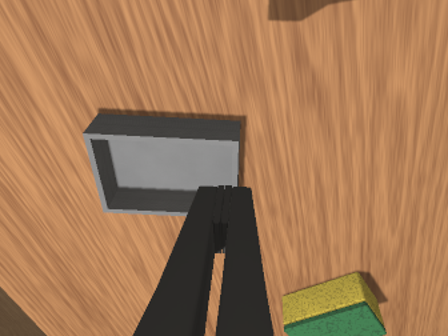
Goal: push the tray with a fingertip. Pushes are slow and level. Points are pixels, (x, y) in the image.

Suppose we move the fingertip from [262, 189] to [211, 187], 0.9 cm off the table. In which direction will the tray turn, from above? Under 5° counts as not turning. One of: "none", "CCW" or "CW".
CW
